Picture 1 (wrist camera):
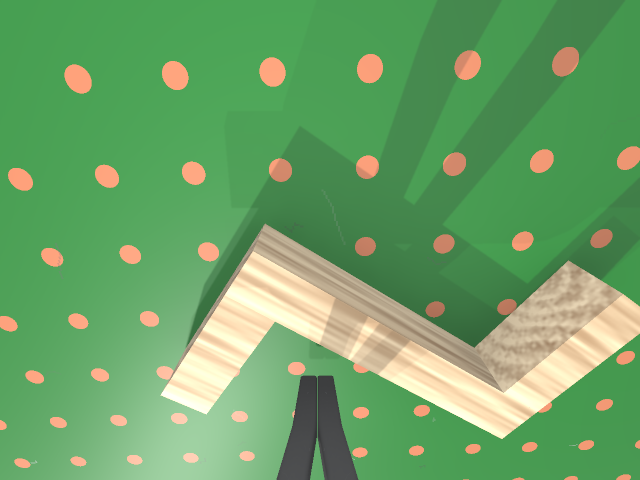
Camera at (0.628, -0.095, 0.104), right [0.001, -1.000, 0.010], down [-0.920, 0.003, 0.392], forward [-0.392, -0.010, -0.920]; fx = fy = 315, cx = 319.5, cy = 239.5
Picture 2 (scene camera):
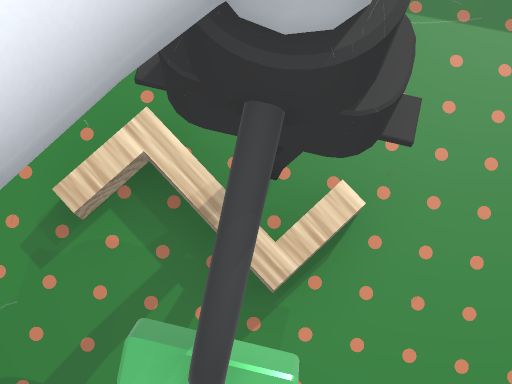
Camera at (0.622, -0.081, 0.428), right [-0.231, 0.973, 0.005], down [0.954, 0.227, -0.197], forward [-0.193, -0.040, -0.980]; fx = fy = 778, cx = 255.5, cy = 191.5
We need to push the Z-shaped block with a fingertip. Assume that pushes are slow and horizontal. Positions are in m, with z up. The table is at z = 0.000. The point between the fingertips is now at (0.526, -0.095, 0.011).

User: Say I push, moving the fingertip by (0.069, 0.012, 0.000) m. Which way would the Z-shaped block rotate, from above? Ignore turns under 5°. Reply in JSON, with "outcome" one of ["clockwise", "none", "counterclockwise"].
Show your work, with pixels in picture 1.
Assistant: The push goes from (317, 383) to (278, 219).
In picture 1, it goes mostly up.
The center of mass is at (389, 336).
The push's line passes left of the center of mass.
Pushing up, left of the center of mass, turns it clockwise.
Answer: {"outcome": "clockwise"}
